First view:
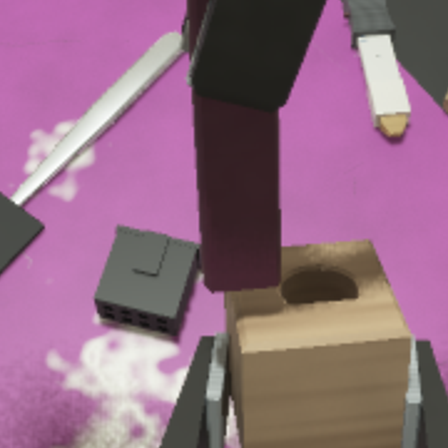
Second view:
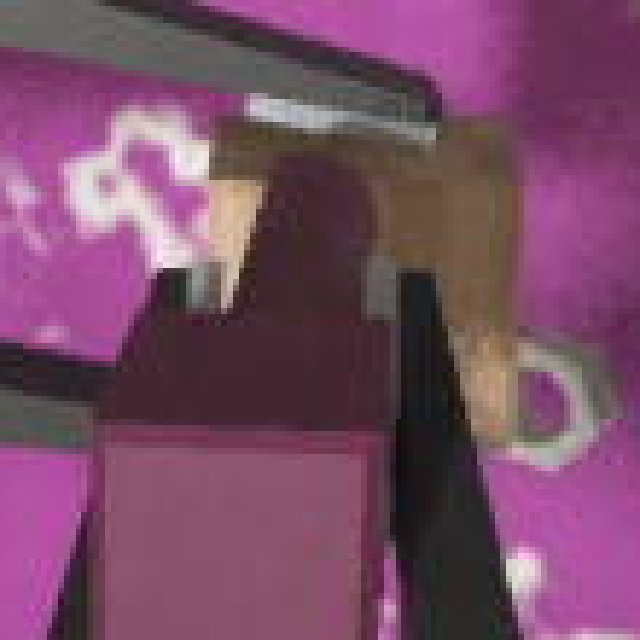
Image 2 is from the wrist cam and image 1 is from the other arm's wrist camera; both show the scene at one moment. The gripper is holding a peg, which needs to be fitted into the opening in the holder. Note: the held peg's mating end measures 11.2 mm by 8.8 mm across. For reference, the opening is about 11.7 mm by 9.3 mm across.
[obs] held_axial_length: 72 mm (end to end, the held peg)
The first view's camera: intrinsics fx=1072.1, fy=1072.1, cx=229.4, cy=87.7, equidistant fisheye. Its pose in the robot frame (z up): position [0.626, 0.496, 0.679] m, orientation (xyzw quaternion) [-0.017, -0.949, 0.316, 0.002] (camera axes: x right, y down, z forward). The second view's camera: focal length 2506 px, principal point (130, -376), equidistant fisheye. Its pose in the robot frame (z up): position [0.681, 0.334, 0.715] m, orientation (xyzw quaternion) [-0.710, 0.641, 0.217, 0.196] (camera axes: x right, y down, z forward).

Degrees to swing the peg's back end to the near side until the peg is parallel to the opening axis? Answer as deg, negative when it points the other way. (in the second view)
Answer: -1.2
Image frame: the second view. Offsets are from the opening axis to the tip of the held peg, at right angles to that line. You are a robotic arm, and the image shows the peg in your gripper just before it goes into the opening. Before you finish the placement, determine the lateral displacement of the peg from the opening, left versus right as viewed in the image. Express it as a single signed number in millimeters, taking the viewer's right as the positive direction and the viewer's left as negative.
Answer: -3.9 mm
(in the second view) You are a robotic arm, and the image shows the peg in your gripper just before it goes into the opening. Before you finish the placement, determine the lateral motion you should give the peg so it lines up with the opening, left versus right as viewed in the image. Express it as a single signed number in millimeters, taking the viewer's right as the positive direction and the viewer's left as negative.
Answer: +3.9 mm
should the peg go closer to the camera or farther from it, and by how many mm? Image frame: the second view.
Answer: farther from the camera, 12.3 mm
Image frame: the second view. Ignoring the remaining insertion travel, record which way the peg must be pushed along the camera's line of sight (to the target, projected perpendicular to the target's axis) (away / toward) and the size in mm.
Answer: Away, 12.3 mm
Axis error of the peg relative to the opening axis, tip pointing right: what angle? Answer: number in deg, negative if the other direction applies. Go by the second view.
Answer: 3.2
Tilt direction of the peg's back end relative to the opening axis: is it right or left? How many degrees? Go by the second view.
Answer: 3.2 deg left
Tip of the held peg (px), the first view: (241, 276)
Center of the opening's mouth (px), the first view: (319, 287)
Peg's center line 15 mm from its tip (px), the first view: (238, 187)
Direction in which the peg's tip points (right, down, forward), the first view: [0.03, 0.89, 0.45]
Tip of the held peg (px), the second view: (309, 218)
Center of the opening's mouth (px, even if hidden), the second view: (361, 335)
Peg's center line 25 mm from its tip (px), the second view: (289, 310)
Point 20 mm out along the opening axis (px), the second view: (366, 419)
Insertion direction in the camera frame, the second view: [0.07, -0.05, 1.00]
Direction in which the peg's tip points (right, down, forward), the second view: [0.13, -0.03, 0.99]
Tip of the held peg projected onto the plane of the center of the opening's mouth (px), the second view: (309, 198)
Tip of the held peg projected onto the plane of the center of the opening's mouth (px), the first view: (242, 311)
